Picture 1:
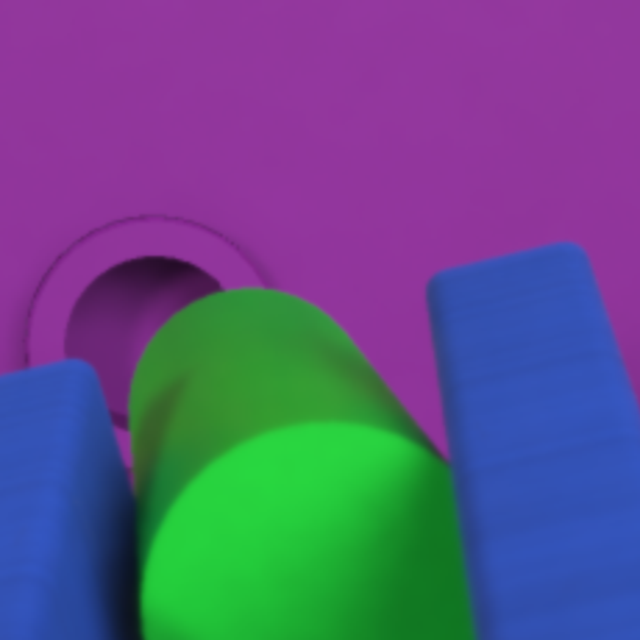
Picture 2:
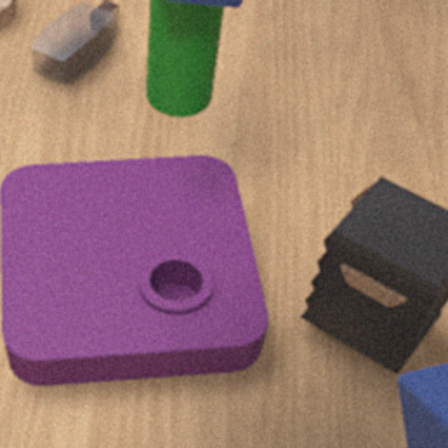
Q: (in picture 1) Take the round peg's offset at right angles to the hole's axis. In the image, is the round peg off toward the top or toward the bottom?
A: Top

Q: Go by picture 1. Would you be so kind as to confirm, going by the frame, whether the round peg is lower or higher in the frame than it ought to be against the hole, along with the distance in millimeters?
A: Higher, 3.2 mm

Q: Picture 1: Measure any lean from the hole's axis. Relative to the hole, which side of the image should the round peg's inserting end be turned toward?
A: Left

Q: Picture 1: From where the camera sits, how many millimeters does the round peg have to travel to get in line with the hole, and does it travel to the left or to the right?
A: 2.1 mm, to the left
